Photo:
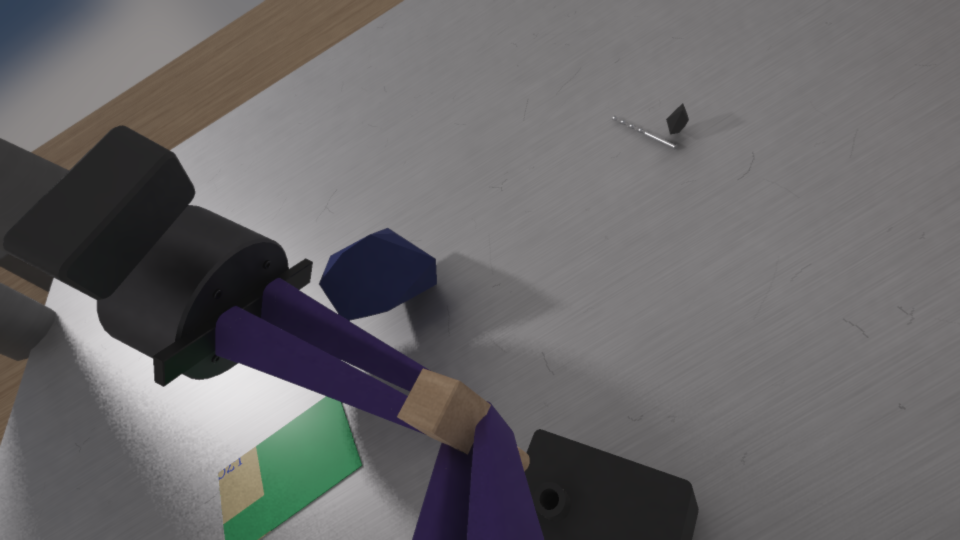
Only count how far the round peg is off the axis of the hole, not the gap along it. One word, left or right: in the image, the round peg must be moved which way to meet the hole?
left
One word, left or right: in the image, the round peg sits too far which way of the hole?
right
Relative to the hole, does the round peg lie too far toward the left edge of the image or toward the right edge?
It lies too far toward the right edge.
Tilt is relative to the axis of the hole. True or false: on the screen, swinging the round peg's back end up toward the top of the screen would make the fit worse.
True
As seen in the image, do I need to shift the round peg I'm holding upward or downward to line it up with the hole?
downward
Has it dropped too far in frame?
No
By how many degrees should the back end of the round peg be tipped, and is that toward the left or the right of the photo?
9°, toward the right.
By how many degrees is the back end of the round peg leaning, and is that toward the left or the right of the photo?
9°, toward the left.
